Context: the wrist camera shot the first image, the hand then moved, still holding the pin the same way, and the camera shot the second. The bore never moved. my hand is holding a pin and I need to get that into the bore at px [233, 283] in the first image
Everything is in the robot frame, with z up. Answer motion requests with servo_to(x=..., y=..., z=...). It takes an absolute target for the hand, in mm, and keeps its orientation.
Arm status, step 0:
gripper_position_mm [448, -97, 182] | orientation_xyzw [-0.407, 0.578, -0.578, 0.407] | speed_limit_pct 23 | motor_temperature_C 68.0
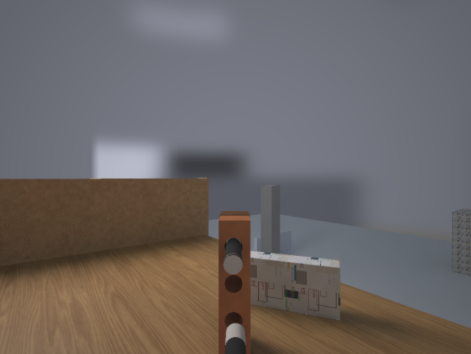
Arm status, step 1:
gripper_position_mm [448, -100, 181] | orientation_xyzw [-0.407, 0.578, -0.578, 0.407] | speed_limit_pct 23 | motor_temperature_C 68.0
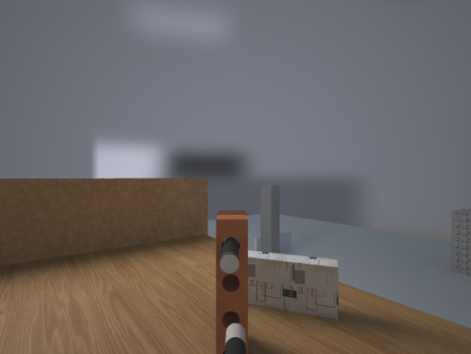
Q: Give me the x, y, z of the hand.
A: [448, -100, 181]
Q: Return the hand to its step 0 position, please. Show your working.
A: Now at [448, -100, 181]
Move by [0, 3, 1]
x: 448 + 0 = 448
y: -100 + 3 = -97
z: 181 + 1 = 182
So: servo_to(x=448, y=-97, z=182)
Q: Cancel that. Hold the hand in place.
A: servo_to(x=448, y=-100, z=181)
